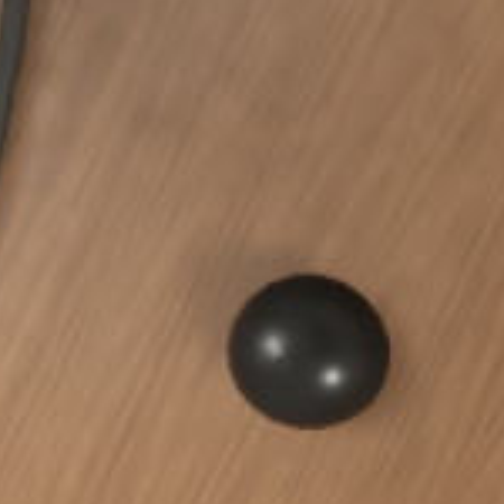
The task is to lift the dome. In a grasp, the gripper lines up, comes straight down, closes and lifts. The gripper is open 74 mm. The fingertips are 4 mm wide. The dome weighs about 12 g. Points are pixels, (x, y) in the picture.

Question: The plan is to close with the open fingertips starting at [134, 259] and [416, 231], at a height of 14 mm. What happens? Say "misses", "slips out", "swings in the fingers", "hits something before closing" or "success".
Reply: misses
